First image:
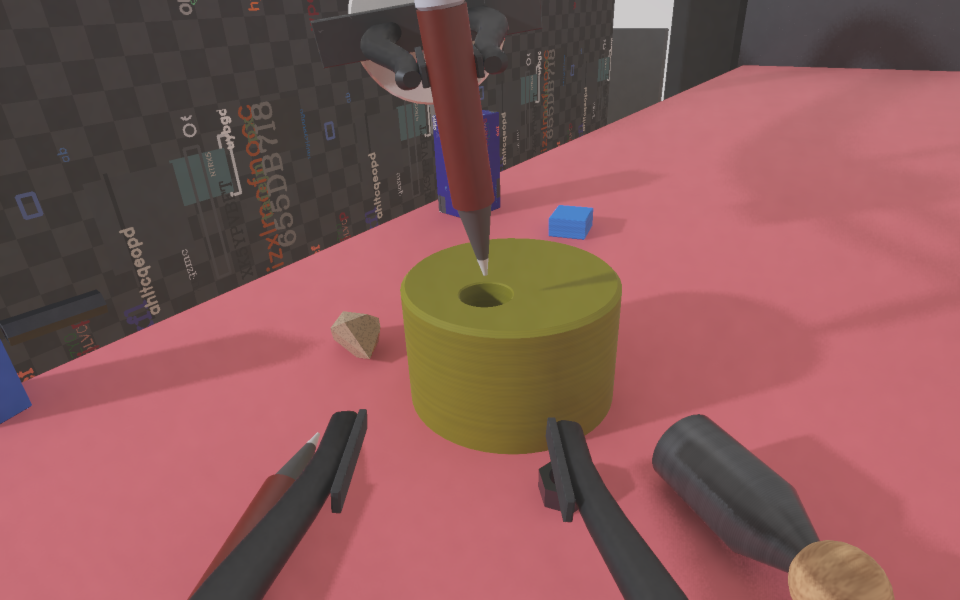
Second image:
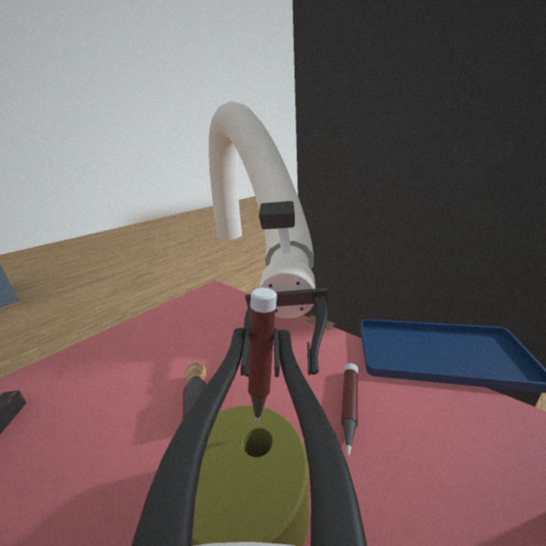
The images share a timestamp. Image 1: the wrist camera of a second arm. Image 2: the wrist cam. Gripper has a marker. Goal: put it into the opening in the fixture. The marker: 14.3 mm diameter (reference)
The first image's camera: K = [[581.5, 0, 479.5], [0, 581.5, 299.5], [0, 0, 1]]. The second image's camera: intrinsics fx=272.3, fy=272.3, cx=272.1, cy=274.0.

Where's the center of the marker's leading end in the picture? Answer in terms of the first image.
[485, 274]

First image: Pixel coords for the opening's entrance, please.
[485, 293]

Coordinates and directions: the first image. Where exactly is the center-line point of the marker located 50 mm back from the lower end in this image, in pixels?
[463, 139]

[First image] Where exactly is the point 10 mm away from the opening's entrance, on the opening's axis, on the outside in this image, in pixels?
[485, 269]

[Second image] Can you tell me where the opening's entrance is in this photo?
[257, 441]

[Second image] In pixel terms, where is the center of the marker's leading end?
[257, 423]

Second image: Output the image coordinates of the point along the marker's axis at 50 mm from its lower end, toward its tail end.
[260, 362]

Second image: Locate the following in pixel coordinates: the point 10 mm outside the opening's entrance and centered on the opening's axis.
[256, 431]

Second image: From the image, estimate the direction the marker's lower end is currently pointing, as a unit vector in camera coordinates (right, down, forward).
[-0.06, 0.94, 0.35]

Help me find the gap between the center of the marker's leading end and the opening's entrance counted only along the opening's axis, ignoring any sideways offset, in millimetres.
11 mm

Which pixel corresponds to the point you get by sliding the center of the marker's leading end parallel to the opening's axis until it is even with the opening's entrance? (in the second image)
[258, 433]

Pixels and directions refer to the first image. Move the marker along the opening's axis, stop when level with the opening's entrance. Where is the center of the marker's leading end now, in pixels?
[486, 300]

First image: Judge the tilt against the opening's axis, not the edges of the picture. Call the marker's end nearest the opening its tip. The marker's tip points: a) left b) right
b

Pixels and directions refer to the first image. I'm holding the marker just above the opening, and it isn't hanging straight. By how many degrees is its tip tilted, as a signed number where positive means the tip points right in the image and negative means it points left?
6.5°

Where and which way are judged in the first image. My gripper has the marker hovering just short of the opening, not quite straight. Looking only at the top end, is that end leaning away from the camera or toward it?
Toward the camera.

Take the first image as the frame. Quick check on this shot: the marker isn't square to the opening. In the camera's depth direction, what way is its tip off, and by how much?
Away from the camera, 5.2°

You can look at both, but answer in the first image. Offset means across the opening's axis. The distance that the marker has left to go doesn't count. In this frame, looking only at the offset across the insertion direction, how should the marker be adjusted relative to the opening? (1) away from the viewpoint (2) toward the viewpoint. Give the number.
1

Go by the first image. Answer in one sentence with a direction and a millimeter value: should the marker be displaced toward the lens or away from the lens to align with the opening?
It should be displaced 6 mm away from the lens.

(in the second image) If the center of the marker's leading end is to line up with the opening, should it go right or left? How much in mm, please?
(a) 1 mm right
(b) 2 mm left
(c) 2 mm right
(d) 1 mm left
b
